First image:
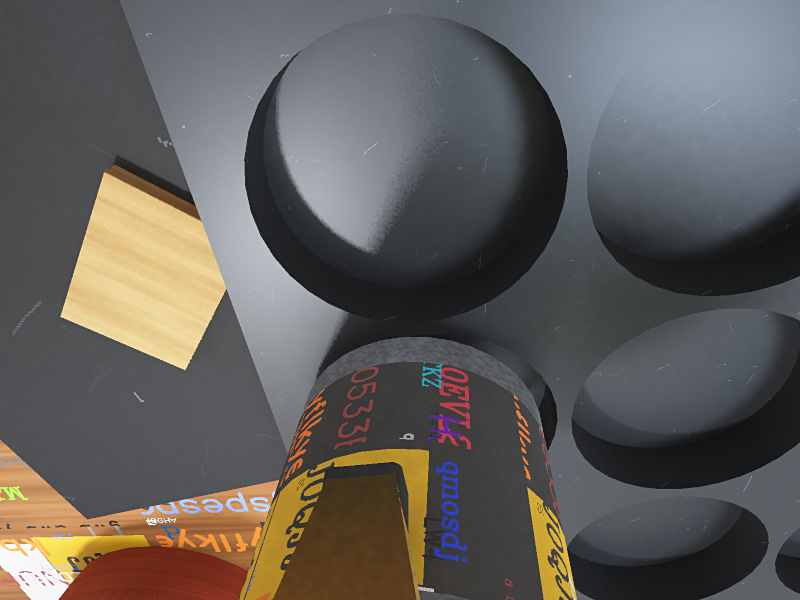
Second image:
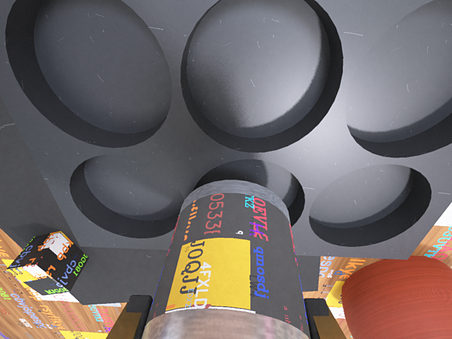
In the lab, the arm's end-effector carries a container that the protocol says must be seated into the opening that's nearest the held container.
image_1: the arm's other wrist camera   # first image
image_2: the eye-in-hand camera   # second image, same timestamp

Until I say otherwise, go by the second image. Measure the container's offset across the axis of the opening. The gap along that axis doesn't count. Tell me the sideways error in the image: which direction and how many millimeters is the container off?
Left, 7 mm
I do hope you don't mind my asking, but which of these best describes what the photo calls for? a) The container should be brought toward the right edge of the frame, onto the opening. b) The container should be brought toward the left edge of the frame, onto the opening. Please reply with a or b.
a
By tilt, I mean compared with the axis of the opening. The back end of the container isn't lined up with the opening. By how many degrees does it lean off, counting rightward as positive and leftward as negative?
-3°
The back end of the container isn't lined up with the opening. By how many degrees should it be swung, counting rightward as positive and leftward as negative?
+3°
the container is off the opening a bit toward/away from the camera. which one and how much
away, 3 mm
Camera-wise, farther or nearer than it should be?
Farther
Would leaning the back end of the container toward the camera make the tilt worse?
No
